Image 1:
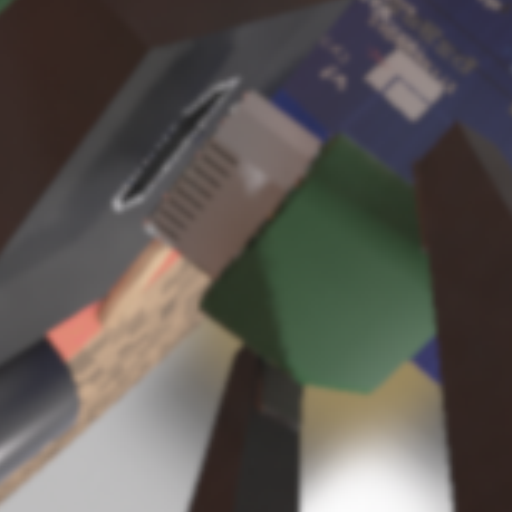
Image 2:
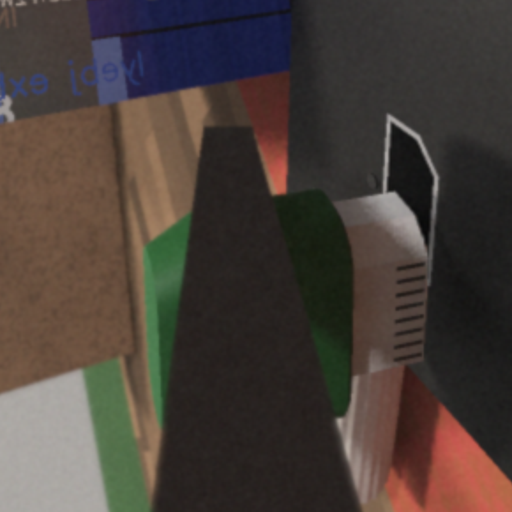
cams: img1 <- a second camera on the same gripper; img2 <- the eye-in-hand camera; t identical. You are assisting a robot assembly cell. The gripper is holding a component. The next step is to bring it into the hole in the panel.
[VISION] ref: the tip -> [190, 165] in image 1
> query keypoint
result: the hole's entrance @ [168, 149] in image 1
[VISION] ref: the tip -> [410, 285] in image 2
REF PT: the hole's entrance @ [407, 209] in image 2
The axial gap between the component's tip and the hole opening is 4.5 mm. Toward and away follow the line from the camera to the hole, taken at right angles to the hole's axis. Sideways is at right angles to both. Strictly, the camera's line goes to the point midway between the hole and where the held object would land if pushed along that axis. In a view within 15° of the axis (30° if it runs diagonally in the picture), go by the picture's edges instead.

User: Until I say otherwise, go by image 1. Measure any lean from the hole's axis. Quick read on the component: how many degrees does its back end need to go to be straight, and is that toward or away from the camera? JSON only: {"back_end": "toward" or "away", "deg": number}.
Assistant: {"back_end": "toward", "deg": 8}
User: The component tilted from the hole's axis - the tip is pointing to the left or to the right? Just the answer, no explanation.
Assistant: Left
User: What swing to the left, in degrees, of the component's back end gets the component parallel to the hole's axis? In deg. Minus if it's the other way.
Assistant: +7
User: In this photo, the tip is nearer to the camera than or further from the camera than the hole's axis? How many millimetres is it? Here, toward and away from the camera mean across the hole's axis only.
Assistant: Nearer, 8.3 mm
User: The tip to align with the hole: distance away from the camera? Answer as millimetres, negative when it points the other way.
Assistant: +8.3
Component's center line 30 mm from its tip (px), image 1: [413, 327]
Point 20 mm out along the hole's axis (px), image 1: [293, 269]
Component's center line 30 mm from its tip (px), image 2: [158, 335]
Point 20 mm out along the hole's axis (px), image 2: [267, 249]
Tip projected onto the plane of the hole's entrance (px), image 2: [441, 274]
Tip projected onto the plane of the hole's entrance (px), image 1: [160, 135]
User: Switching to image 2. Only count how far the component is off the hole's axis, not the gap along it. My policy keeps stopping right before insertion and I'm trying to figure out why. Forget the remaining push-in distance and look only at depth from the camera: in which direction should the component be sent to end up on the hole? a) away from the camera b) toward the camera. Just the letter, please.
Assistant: a
